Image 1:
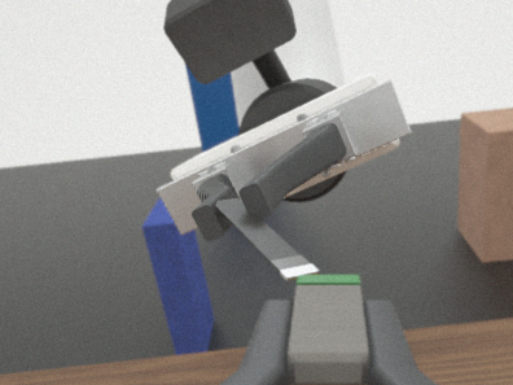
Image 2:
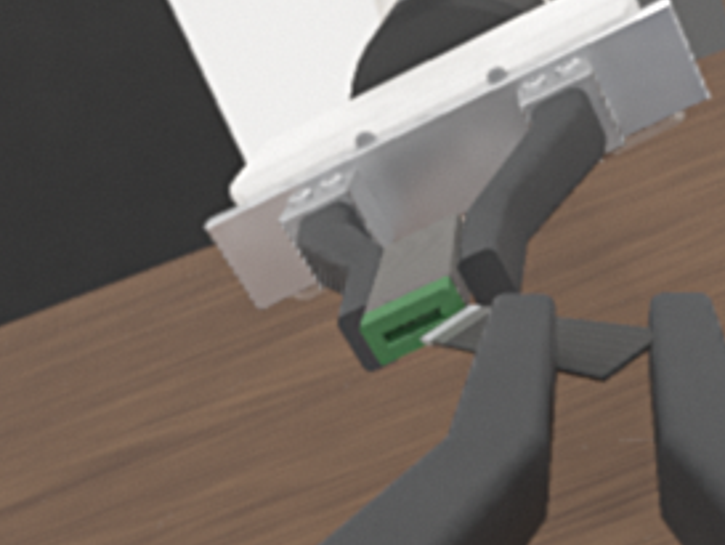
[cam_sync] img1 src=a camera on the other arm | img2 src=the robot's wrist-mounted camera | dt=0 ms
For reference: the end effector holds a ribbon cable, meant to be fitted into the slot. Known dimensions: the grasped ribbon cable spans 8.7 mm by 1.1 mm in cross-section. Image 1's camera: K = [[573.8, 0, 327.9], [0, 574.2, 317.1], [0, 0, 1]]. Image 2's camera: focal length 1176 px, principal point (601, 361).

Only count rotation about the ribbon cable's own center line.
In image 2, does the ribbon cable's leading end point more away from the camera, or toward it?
Away
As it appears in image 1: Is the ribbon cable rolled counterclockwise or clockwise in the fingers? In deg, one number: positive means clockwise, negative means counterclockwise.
31
